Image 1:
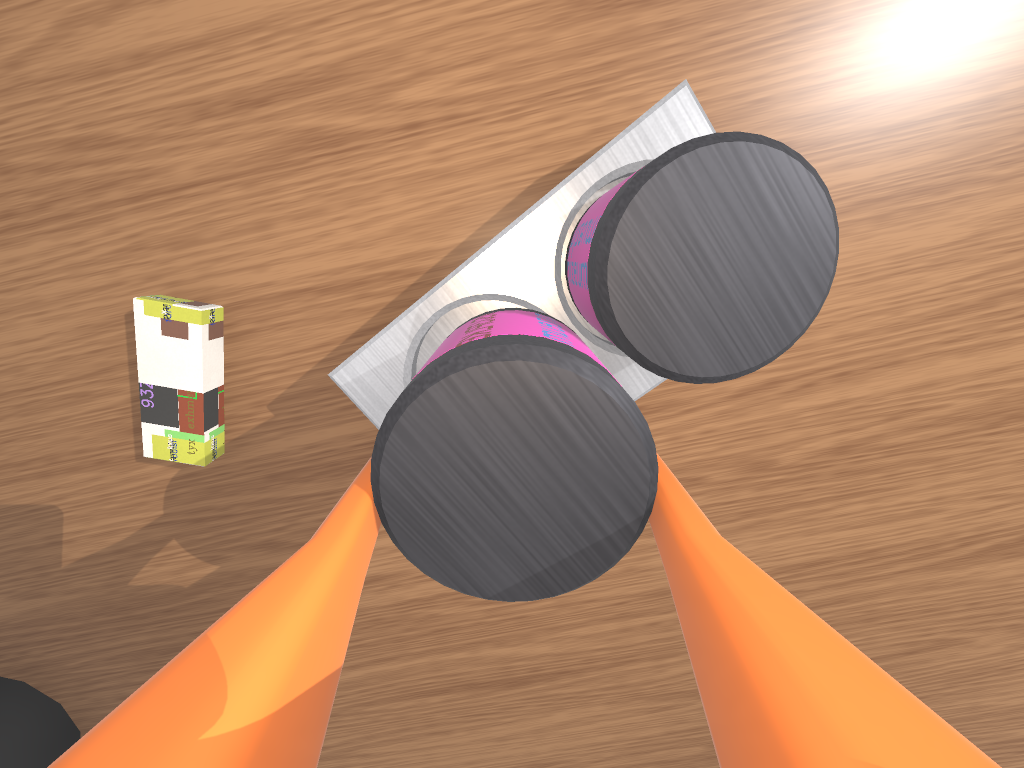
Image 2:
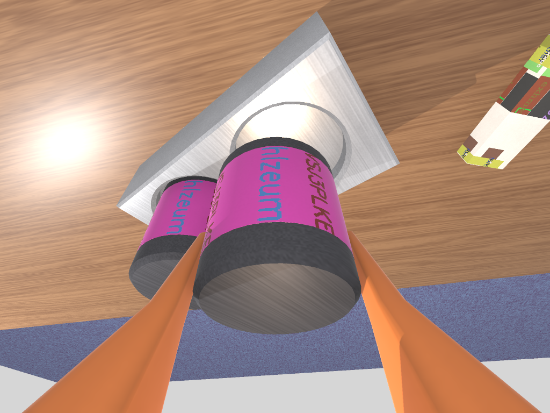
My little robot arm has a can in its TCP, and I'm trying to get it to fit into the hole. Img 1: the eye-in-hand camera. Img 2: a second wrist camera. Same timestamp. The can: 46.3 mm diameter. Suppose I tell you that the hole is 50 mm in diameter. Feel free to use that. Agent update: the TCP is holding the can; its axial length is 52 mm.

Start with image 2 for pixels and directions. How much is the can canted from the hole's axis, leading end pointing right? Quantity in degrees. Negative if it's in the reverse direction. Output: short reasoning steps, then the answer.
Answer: Leading end at (275, 184)
50 mm back along its center line: (277, 299)
If it were straight, that would be at (277, 299)
The difference has a component of 0.0 px right
At about 3.56 px/mm, that's 0.0 / 3.56 = 0.0 mm
Its back end leans asin(0.0 / 50) = 0° that way
=> 0

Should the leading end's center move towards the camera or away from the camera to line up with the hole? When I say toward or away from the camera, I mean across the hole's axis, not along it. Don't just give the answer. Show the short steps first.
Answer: Image 2: leading end at (275, 184), hole at (290, 160)
Image 1: leading end at (513, 392), hole at (491, 383)
Let g be the gap along the axis, d the offset away from image 2's camera, and s the offset to the right in image 2
s ≈ -6.7 mm
In image 2 it looks 9.0 mm out along the axis: 0.58 g + 0.81 d + 0.04 s = 9.0
In image 1 it looks 1.4 mm out along the axis: 0.29 g - 0.93 d + 0.22 s = 1.4
Solving: g = 14.1 mm, d = 1.3 mm
=> towards

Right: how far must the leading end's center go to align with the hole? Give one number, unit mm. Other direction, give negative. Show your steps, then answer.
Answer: Leading end at (275, 184), hole at (290, 160)
Gap along the axis ≈ 14.2 mm
Pushed straight in, it lands at (275, 164)
Its miss has a component of 15.0 px left
Scale that way ≈ 2.23 px/mm
Offset = 15.0 / 2.23 = 6.7 mm
=> 6.7
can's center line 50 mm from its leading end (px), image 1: (514, 486)
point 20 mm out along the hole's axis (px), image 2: (292, 190)
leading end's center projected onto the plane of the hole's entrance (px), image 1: (513, 378)

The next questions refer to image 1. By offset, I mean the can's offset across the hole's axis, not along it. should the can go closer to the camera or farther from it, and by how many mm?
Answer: farther from the camera, 2.2 mm

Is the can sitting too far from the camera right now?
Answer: No

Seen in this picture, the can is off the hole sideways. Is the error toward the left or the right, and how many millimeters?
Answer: Toward the right, 6.5 mm
